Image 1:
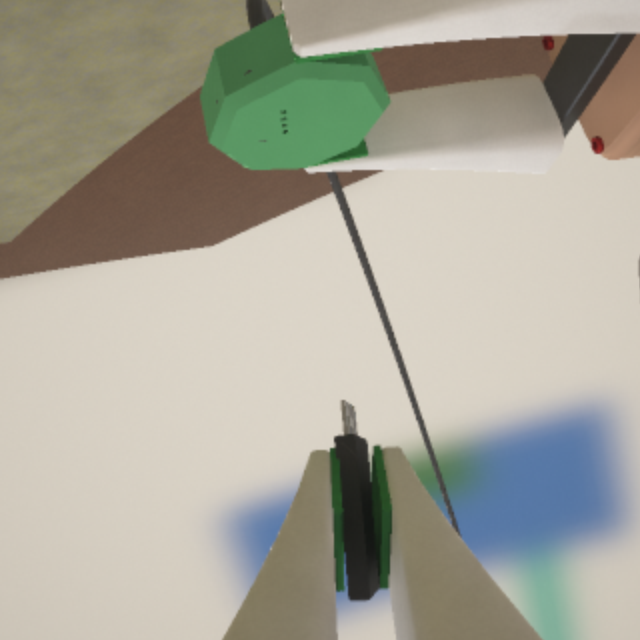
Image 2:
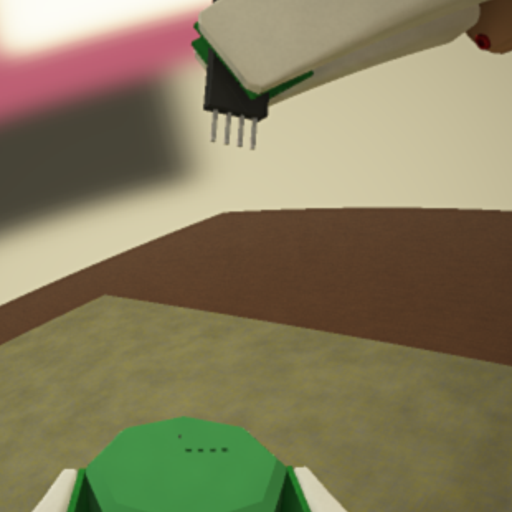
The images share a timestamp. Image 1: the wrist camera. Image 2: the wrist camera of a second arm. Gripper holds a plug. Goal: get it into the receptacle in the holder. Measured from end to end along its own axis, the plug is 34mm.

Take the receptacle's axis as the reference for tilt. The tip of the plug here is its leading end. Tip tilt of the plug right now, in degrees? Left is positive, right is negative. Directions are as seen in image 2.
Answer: +4.1°
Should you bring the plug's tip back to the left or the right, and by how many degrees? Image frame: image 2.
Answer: The right, 4.1°
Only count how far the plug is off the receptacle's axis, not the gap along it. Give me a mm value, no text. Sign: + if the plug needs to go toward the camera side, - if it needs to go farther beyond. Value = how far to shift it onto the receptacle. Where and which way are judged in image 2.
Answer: 2.9
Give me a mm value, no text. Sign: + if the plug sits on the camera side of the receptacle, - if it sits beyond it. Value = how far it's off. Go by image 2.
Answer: -2.9
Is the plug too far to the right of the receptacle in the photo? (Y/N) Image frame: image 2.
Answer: Y
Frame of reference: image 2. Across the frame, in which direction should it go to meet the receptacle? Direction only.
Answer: left
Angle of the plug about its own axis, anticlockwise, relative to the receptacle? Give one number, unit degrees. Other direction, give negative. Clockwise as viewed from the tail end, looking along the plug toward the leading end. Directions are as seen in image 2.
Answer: 13.6
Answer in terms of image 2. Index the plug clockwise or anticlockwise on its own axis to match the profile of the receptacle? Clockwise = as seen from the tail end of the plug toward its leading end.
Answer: Clockwise
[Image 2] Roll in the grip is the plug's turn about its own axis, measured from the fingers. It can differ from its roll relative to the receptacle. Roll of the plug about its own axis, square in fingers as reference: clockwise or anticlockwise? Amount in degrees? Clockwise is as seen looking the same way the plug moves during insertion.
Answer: 13.9 deg anticlockwise
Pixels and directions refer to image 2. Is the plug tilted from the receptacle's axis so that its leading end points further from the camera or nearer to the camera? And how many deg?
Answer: 10.0 deg nearer
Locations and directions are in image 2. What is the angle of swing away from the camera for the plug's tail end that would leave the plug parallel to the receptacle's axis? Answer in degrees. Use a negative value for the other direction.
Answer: -10.0
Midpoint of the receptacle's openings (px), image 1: [284, 122]
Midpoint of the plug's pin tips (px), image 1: [348, 403]
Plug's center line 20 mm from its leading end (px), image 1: [358, 517]
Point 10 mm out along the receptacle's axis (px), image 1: [295, 161]
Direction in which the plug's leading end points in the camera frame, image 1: [-0.09, -0.93, 0.35]
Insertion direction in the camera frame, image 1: [-0.25, -0.94, 0.25]
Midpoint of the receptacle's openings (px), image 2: [206, 449]
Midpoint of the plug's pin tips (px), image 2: [233, 145]
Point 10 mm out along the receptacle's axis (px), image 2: [209, 408]
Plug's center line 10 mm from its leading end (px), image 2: [237, 94]
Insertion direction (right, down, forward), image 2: [0.00, 0.94, 0.33]
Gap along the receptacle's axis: 60.2 mm
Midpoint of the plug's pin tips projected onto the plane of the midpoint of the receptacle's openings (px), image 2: [221, 443]
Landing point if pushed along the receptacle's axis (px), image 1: [271, 116]
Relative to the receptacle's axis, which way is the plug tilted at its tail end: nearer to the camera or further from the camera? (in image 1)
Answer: Nearer
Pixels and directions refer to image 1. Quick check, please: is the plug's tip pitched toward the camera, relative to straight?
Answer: No
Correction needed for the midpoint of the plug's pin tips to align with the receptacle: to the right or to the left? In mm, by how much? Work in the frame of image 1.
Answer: 2.3 mm right
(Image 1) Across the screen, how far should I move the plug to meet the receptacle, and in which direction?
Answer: 2.3 mm to the right
